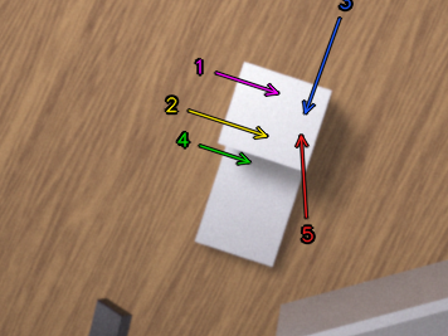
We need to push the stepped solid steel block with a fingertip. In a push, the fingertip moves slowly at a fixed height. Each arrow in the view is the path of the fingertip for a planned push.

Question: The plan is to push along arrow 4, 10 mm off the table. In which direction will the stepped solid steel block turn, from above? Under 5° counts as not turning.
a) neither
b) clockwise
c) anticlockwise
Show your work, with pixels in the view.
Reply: The push goes from (199, 145) to (249, 161).
In the view, it goes mostly right.
The center of mass is at (270, 139).
The push's line passes below the center of mass.
Pushing right, below the center of mass, turns it counterclockwise.
Answer: c
